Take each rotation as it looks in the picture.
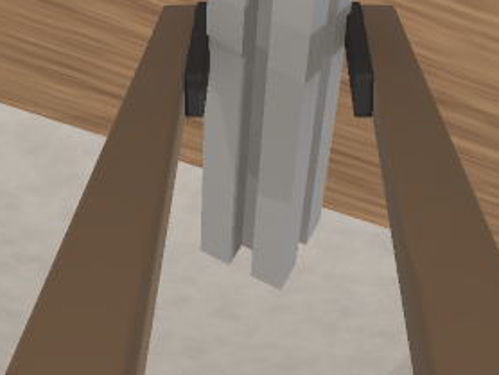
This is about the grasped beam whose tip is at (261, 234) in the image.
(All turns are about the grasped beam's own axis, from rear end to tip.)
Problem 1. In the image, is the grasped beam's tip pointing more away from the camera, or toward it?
away
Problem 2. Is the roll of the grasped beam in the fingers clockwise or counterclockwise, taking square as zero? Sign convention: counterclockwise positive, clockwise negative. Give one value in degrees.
-27
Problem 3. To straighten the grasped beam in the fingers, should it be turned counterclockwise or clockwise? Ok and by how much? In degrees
counterclockwise, 27°
